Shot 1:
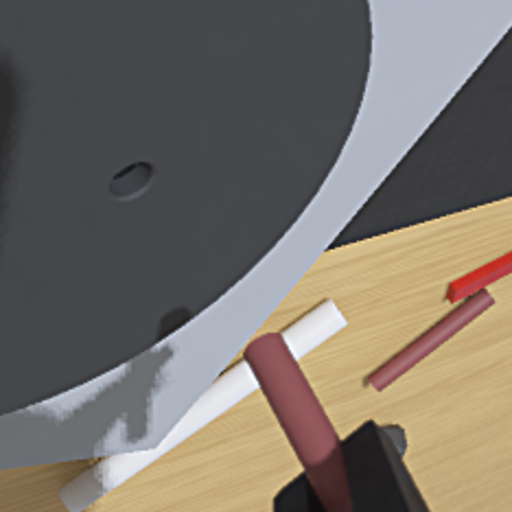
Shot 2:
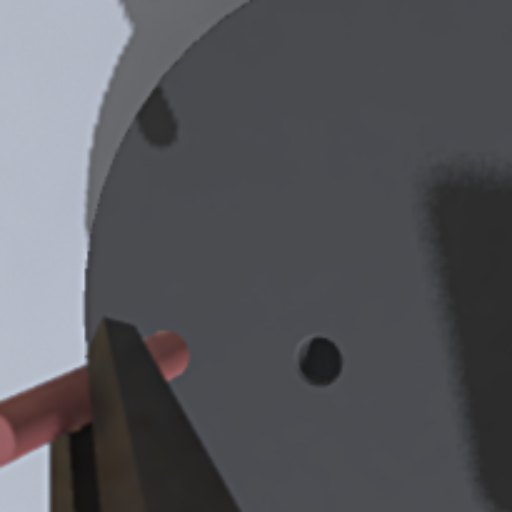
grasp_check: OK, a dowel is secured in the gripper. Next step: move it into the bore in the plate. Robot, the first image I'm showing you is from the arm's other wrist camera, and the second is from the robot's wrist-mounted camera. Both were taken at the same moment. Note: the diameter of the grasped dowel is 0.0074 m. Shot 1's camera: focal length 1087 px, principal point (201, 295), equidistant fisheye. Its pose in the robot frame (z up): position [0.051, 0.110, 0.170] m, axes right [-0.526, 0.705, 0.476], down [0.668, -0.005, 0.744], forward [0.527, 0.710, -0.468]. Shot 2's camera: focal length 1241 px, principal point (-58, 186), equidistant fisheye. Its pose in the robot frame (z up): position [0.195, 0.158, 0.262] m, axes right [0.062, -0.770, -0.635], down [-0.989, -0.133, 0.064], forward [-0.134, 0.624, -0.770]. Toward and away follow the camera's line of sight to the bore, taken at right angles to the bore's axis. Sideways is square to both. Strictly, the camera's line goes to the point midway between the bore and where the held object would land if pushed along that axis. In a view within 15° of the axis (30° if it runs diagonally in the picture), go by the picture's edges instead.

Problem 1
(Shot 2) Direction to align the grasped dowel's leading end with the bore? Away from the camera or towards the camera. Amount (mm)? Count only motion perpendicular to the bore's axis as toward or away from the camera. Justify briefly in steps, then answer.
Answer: Shot 2: leading end at (167, 354), bore at (318, 360)
Shot 1: leading end at (263, 346), bore at (132, 181)
Let g be the gap along the axis, d the offset away from shot 2's camera, and s the offset downward in shot 2
s ≈ -10.7 mm
In shot 2 it looks 20.5 mm out along the axis: 0.42 g + 0.91 d + 0.05 s = 20.5
In shot 1 it looks 34.5 mm out along the axis: 0.82 g + 0.21 d - 0.53 s = 34.5
Solving: g = 33.2 mm, d = 7.8 mm
=> 7.8 mm towards
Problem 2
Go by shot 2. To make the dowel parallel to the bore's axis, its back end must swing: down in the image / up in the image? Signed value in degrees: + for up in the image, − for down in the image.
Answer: +3
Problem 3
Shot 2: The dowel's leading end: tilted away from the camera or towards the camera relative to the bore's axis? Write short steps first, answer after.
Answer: If it were straight, the dowel would be seen about 31° from end-on
It's seen about 26° from end-on
Its back end leans 31 - 26 = 5° towards the camera, so its leading end points away from the camera
=> away
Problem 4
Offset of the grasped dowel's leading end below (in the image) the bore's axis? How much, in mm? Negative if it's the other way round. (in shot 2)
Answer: -10.7
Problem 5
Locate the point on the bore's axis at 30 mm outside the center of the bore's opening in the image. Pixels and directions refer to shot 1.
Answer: (217, 314)
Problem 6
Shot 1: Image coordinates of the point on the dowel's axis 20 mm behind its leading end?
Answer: (316, 443)
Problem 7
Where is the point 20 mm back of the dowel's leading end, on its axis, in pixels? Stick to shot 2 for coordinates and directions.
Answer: (111, 381)
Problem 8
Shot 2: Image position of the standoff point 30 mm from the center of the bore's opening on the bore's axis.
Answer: (243, 396)
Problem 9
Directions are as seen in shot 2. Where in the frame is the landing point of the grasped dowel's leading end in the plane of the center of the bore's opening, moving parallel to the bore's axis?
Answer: (257, 320)
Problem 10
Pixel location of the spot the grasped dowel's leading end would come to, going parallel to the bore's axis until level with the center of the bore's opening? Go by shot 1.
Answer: (170, 205)
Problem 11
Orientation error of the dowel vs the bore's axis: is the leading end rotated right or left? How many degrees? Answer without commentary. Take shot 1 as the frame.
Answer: 4° right
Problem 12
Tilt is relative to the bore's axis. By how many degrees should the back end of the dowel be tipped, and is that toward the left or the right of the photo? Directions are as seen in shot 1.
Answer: 4°, toward the right.
